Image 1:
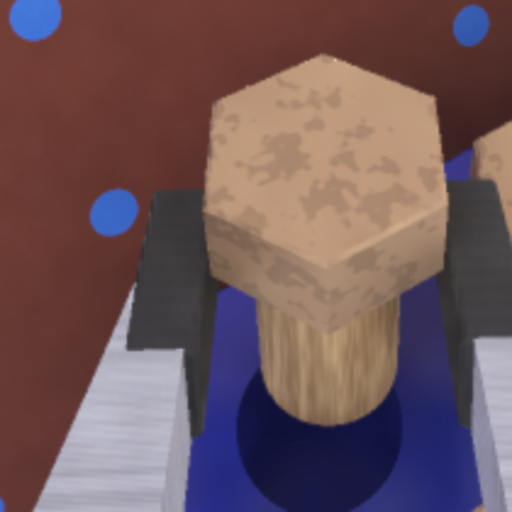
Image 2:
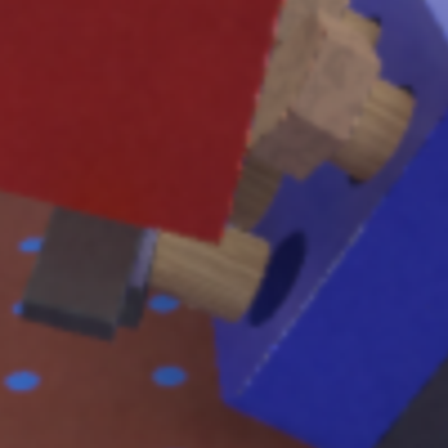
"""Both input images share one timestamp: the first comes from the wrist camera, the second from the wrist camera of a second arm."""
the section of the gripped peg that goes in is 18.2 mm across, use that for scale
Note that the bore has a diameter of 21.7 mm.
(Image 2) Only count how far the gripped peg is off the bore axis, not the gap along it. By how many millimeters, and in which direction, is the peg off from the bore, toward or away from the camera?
6.7 mm away from the camera
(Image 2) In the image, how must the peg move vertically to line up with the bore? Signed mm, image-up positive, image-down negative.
+3.4 mm
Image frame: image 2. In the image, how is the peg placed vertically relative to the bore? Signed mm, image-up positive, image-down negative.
-3.4 mm
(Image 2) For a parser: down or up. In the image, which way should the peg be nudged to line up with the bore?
up
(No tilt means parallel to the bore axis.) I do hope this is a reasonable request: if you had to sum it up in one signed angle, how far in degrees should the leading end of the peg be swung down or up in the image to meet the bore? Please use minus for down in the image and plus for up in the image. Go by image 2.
-4.7°
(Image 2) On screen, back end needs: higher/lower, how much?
Higher, 4.7°
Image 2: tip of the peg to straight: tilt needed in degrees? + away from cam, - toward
+6.4°
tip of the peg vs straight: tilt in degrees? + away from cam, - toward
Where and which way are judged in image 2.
-6.4°
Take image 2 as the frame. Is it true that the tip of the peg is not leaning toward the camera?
No
